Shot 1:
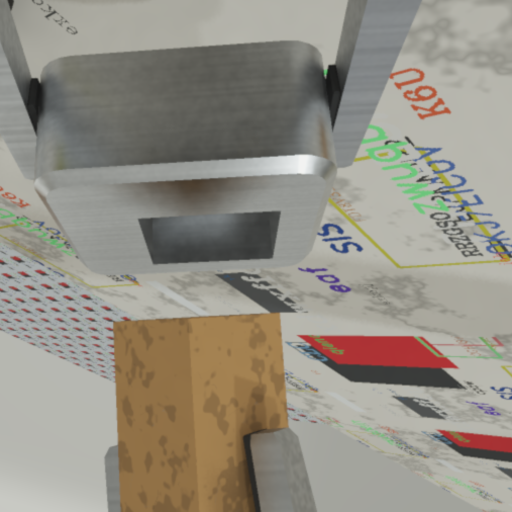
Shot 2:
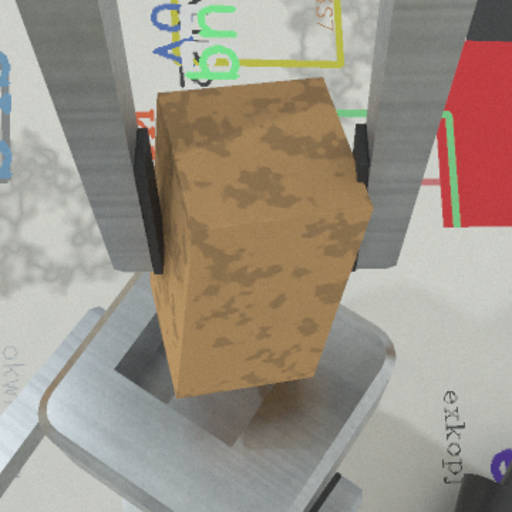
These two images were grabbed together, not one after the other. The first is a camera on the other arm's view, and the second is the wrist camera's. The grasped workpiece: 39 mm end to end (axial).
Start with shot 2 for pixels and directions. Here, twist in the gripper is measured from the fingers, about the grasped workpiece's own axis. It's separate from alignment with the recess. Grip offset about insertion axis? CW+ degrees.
-14°
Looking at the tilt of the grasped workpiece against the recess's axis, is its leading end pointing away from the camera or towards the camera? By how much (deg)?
towards, 11°
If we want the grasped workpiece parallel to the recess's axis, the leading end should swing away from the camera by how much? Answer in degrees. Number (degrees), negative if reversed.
11
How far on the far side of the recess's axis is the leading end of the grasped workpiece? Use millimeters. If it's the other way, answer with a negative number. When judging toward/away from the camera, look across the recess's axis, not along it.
-1.5
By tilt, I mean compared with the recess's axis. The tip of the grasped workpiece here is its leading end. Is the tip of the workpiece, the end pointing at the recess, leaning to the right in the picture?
No
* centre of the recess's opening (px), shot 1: (210, 240)
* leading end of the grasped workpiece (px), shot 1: (195, 316)
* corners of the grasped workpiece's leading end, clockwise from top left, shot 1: (112, 321), (200, 316), (279, 312), (188, 317)
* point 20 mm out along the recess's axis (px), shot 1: (216, 352)
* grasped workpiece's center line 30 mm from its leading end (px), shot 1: (205, 499)
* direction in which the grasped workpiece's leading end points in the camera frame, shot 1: [-0.05, -0.99, 0.14]
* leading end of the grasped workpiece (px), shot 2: (229, 328)
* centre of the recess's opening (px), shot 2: (212, 350)
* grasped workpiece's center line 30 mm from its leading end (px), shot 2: (253, 200)
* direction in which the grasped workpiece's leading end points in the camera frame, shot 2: [-0.10, 0.51, 0.85]
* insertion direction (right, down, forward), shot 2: [0.04, 0.32, 0.95]
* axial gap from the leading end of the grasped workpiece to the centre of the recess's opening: 13.6 mm
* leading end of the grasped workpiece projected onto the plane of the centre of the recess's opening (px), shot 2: (233, 355)
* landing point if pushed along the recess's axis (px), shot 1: (192, 243)
